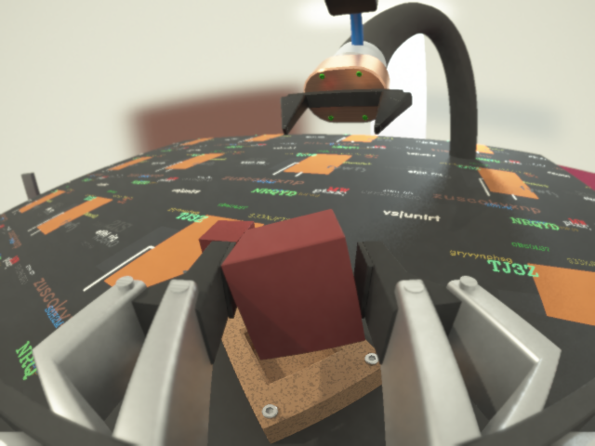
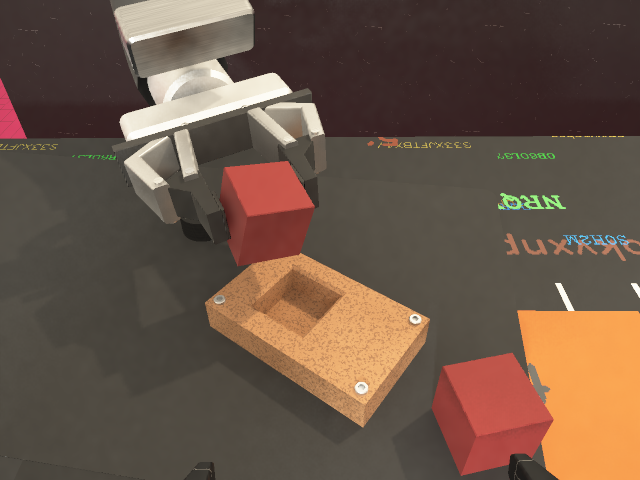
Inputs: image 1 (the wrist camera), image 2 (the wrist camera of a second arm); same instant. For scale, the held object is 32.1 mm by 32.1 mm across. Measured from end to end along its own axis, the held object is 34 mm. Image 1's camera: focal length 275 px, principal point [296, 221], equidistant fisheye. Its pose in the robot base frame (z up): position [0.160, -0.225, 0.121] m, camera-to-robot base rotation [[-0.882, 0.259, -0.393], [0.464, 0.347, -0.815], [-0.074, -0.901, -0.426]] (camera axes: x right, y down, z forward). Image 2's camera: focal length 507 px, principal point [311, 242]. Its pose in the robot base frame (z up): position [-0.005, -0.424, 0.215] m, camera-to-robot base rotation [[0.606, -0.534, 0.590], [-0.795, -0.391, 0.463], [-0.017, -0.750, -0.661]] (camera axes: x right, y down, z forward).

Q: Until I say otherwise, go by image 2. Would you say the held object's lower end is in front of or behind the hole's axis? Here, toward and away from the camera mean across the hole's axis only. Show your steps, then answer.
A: Image 2: bottom at [257, 236], hole at [296, 298]
Image 1: bottom at [311, 322], hole at [288, 340]
Let g be the gap along the axis, d the offset away from image 2's camera, and s the offset to the right in image 2
s ≈ -17.0 mm
In image 2 it looks 31.6 mm out along the axis: 0.67 g + 0.74 d + 0.04 s = 31.6
In image 1 it looks 5.1 mm out along the axis: 0.65 g - 0.68 d + 0.34 s = 5.1
Solving: g = 32.0 mm, d = 14.6 mm
So: Behind

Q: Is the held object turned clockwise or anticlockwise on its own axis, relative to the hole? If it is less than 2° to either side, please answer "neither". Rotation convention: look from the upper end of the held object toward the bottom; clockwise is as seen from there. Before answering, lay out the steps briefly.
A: Across its bottom, its midline runs from [227, 241] to [286, 231]
Matched to the hole, that would run from [236, 252] to [278, 222]
So it's rolled about 28° clockwise
So: Clockwise

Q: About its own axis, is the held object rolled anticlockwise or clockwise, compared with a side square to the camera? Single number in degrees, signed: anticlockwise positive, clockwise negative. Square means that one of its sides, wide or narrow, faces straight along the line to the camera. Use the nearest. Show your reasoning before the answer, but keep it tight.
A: Across its bottom, its midline runs from [227, 241] to [286, 231]
Square to the camera, that would run from [226, 229] to [288, 243]
So it's rolled about 30° anticlockwise
So: 30

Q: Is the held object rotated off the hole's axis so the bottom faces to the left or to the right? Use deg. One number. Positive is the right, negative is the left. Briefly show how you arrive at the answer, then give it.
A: Bottom at [257, 236]
30 mm back along its center line: [267, 192]
If it were straight, that would be at [252, 187]
The difference has a component of 15.3 px to the right
At about 2.2 px/mm, that's 15.3 / 2.2 = 7.0 mm
Its upper end leans asin(7.0 / 30) = 13° that way, so its bottom points to the left
So: -13

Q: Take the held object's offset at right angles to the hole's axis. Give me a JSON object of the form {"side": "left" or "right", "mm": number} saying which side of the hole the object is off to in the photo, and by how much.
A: {"side": "left", "mm": 17.0}

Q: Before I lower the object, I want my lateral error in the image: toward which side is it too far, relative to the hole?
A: The left.

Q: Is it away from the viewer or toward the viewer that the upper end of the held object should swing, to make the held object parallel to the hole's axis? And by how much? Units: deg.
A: 7° away

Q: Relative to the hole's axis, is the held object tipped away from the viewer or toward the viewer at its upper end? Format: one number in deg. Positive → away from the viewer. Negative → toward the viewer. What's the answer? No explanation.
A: -7
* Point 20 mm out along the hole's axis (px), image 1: [283, 311]
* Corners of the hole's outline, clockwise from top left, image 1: [242, 330], [302, 307], [338, 349], [269, 381]
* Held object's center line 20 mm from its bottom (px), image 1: [296, 272]
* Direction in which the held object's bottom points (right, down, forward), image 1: [0.25, 0.94, 0.23]
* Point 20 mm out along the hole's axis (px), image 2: [295, 270]
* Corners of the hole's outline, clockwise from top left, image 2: [250, 303], [291, 266], [342, 293], [302, 334]
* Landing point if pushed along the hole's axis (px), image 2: [263, 281]
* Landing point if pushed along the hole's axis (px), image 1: [314, 372]
